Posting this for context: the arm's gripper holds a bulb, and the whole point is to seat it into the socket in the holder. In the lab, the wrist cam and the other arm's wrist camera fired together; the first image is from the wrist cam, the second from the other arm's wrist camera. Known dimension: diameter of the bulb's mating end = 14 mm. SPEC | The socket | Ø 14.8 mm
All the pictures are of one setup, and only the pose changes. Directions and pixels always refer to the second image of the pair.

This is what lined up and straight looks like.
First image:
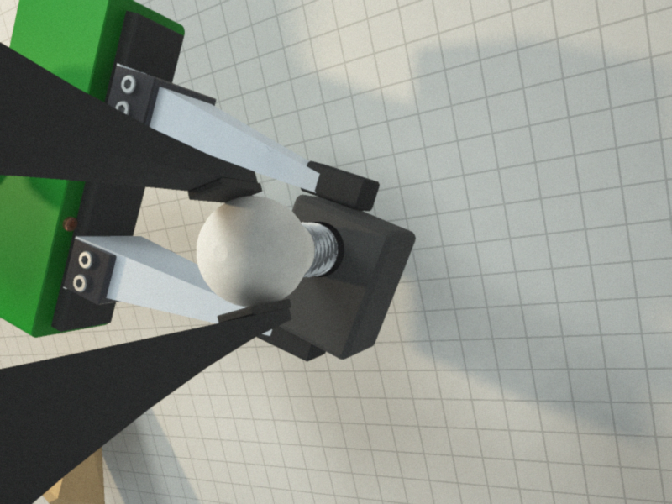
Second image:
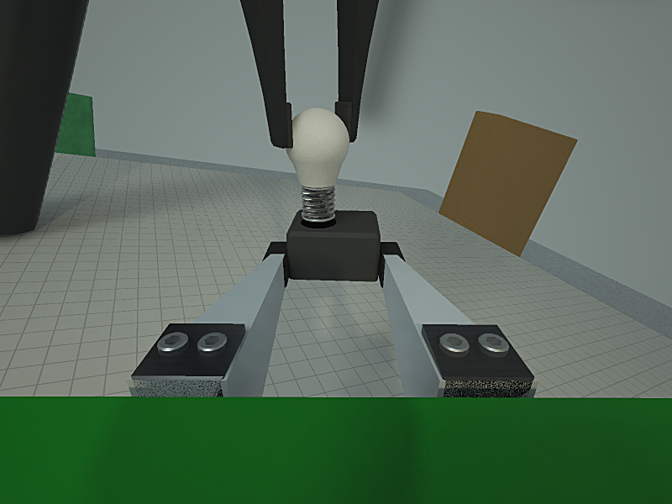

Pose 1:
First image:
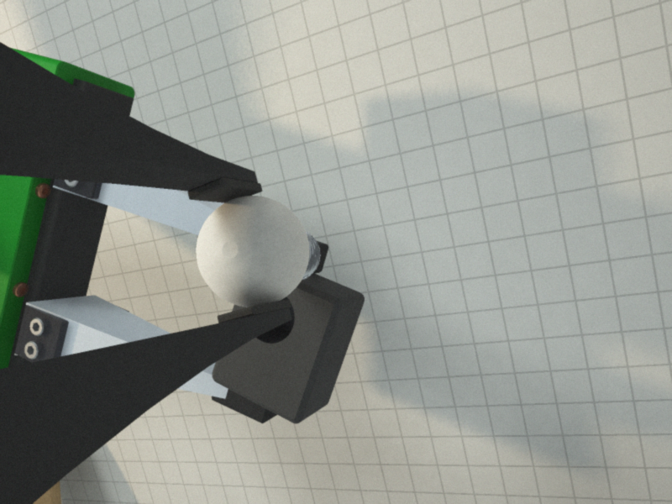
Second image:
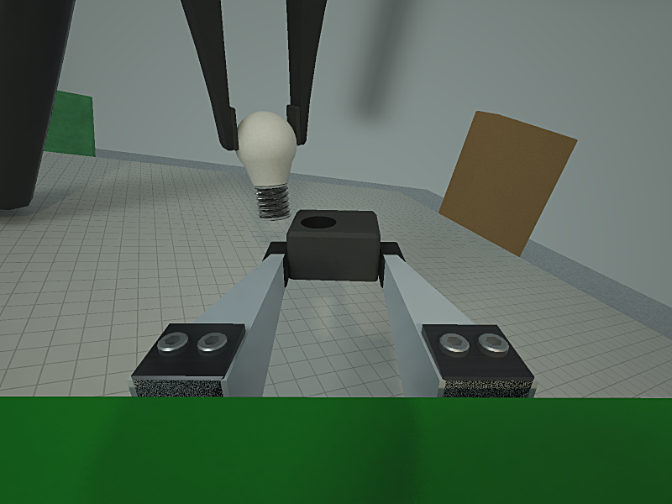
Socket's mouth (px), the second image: [318, 222]
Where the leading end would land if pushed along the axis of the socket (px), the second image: [275, 219]

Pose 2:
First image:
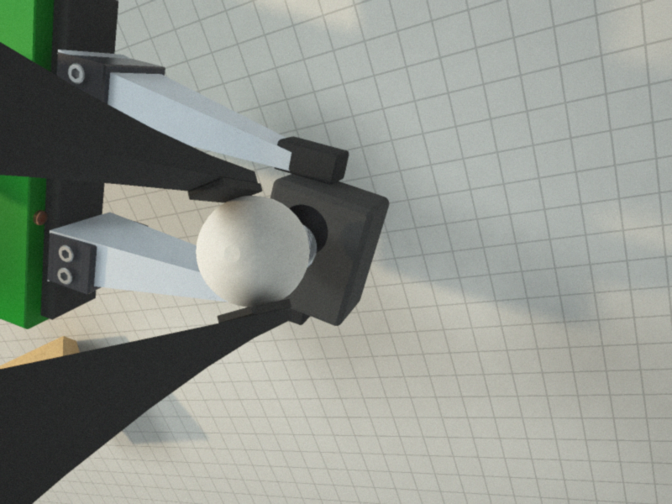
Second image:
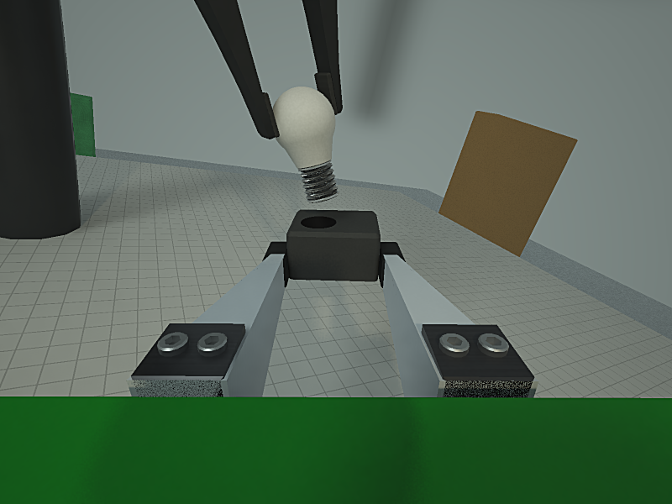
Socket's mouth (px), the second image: [318, 222]
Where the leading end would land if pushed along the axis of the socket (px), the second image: [323, 221]
